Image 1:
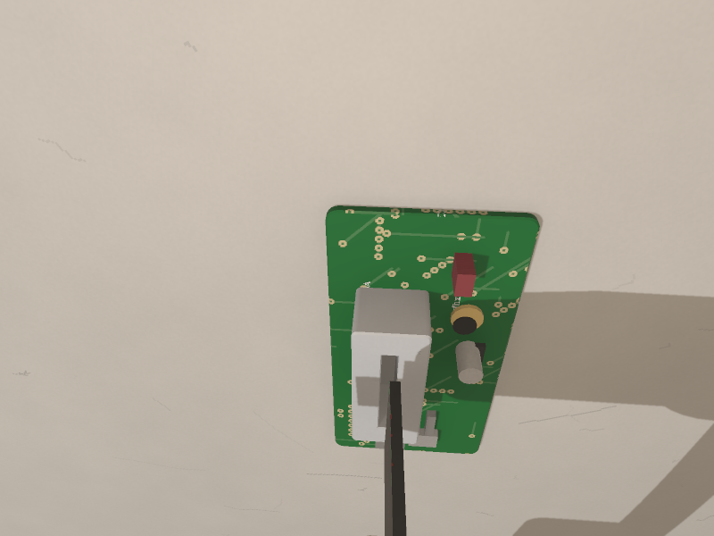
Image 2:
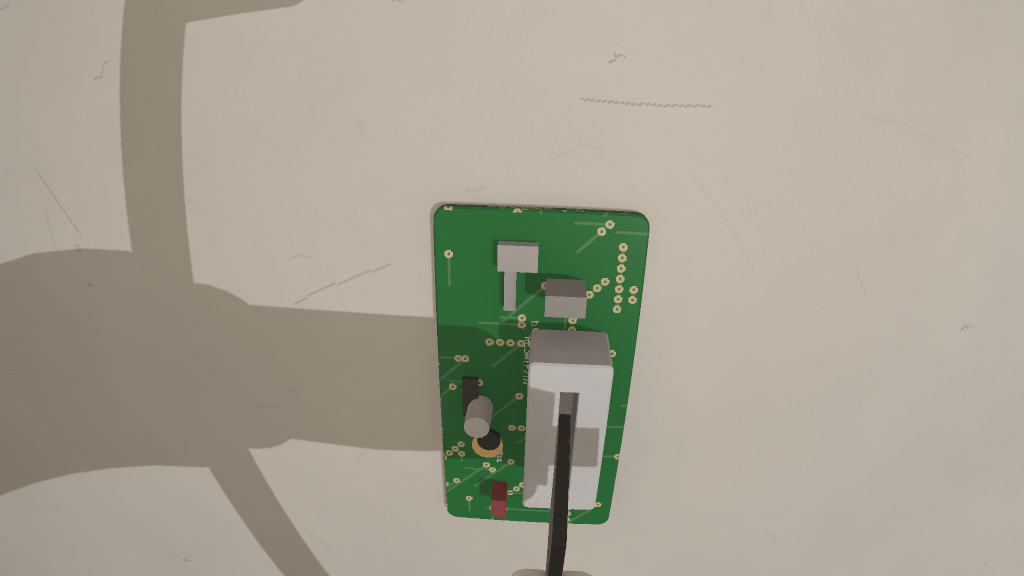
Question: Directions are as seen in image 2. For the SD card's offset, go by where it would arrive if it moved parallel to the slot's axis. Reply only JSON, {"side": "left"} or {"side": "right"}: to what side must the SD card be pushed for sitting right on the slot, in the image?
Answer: {"side": "right"}
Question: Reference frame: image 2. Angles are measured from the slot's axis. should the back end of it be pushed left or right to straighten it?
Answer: right
